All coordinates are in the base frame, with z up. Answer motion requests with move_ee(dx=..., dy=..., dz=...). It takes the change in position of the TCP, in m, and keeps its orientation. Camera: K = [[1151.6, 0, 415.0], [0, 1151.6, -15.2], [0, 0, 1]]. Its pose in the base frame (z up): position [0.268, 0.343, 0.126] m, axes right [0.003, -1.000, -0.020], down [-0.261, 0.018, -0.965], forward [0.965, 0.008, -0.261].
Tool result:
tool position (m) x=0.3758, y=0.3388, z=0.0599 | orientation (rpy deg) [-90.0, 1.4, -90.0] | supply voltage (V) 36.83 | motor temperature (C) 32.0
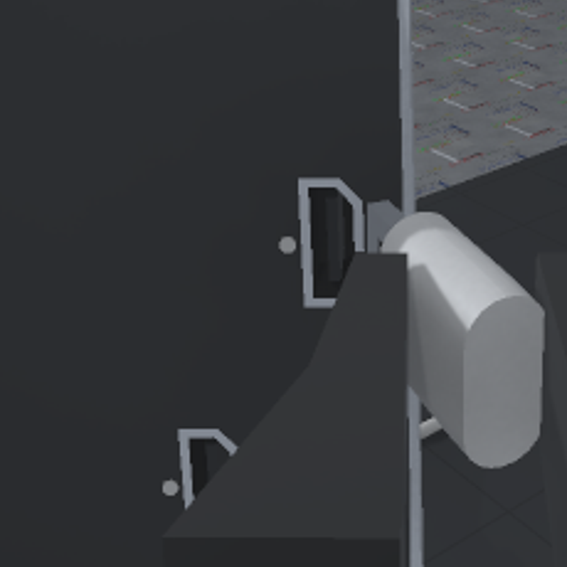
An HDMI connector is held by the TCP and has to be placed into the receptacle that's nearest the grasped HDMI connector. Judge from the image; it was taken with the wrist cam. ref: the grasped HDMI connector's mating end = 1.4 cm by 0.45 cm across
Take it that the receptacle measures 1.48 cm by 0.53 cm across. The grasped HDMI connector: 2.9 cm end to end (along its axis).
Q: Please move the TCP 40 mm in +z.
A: move_ee(dx=0.0000, dy=0.0000, dz=0.0400)
